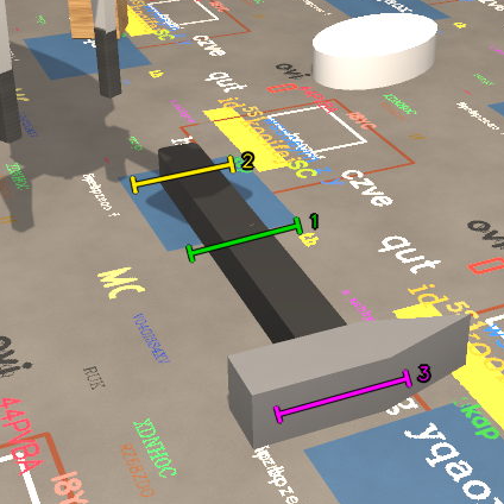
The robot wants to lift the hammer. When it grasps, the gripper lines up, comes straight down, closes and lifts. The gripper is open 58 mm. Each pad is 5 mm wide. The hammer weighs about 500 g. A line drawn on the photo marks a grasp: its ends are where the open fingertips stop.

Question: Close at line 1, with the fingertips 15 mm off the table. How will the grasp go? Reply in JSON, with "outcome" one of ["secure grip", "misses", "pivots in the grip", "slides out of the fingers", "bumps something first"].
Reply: {"outcome": "pivots in the grip"}
